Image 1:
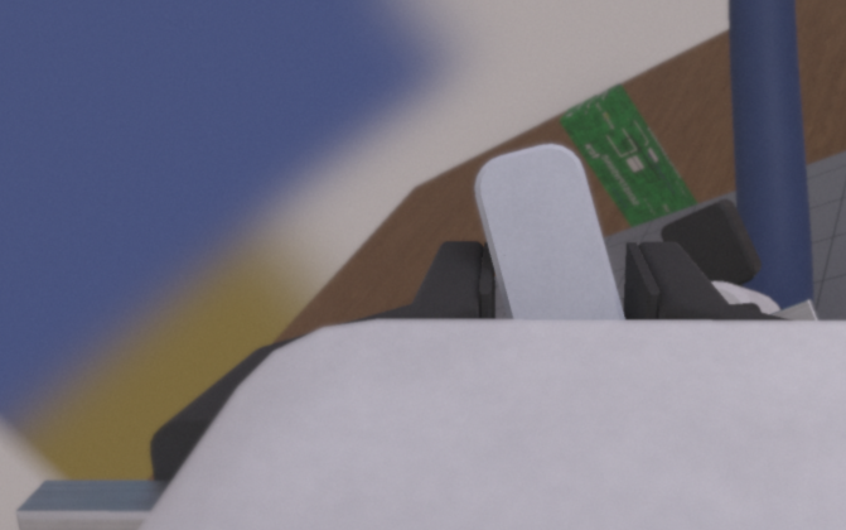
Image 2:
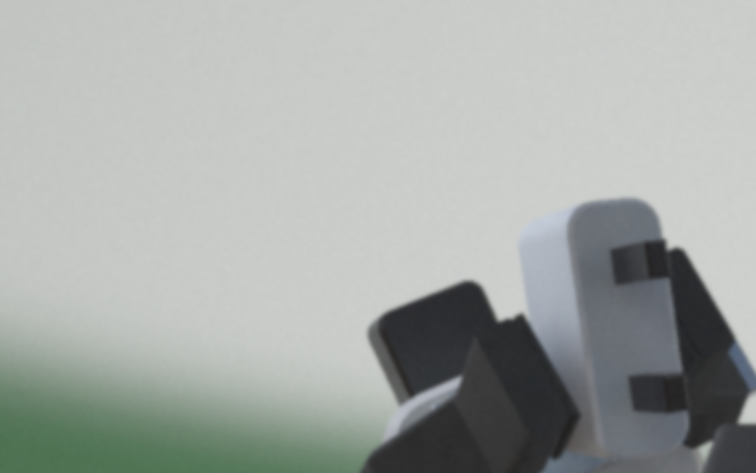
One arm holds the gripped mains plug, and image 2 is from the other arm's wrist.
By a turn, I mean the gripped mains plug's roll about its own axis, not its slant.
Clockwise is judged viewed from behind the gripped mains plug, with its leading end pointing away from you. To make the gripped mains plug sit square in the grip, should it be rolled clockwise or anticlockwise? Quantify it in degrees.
clockwise, 15.0°
